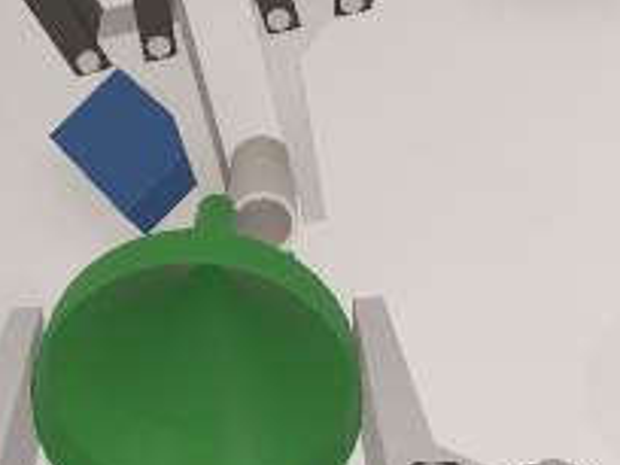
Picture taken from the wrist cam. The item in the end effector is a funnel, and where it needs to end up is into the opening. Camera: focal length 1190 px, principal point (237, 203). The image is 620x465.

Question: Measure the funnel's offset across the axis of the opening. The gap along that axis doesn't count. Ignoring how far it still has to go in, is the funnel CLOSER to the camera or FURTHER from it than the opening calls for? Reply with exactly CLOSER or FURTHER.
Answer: CLOSER
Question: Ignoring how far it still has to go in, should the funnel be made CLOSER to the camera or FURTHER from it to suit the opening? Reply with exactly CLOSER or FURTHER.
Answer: FURTHER
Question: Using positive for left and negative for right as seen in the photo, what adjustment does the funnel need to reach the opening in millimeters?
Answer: -10 mm
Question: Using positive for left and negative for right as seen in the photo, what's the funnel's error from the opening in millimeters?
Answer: +10 mm
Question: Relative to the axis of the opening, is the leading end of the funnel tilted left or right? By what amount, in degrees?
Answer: 1.1 degrees right
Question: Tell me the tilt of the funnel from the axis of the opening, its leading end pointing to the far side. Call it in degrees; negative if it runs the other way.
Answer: 0.6
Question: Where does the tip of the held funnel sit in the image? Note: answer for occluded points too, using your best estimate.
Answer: (216, 212)
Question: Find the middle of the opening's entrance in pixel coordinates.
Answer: (263, 224)
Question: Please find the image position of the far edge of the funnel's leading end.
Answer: (216, 230)
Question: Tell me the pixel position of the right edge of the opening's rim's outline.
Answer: (292, 225)
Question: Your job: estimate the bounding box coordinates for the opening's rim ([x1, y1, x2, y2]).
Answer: [234, 198, 292, 250]
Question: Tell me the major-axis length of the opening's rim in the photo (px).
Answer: 58
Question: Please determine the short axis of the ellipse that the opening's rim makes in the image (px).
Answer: 52
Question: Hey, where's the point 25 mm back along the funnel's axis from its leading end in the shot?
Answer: (211, 265)
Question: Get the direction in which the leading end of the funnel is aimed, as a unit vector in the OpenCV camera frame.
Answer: [0.03, -0.40, 0.92]
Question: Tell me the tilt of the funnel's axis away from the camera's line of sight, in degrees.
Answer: 24.0
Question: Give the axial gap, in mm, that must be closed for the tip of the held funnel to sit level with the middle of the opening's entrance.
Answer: 0 mm
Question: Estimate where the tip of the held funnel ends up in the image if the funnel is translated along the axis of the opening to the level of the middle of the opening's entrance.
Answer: (216, 211)
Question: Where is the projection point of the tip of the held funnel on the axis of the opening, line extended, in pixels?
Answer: (263, 225)
